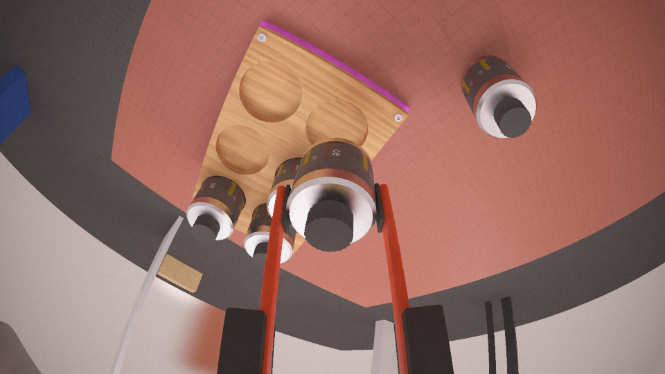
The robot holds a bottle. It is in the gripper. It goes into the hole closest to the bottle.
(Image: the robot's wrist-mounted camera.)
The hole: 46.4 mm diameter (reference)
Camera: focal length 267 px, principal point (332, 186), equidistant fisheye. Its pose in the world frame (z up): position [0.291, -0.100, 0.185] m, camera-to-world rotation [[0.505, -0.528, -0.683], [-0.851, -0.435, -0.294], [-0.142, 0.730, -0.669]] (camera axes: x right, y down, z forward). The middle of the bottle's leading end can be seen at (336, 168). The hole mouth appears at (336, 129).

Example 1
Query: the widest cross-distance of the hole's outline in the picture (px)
63 px
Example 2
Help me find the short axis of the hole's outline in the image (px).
56 px
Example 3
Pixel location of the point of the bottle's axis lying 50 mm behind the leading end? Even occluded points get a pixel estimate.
(329, 225)
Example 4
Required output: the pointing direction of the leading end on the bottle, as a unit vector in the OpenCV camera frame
[0.07, -0.58, 0.81]
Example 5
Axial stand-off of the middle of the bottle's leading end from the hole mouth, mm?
43.1 mm
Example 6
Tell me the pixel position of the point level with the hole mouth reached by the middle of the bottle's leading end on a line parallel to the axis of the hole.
(337, 137)
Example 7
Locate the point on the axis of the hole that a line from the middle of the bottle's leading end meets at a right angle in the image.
(335, 159)
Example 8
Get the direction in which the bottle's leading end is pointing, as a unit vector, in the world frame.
[-0.21, -0.05, -0.98]
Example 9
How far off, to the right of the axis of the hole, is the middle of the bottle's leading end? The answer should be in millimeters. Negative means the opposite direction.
+0.7
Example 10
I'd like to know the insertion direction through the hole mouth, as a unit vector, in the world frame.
[-0.21, 0.00, -0.98]
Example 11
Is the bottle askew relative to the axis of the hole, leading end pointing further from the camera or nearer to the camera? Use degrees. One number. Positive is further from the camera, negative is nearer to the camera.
+1
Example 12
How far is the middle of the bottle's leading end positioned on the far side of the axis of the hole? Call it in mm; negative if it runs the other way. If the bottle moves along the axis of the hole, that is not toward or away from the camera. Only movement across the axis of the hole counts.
+6.6
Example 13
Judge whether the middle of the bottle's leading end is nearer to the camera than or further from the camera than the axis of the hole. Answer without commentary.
Further
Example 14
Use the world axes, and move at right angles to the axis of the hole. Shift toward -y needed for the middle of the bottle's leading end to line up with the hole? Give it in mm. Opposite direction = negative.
-3.9
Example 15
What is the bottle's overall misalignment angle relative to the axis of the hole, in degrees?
3 degrees
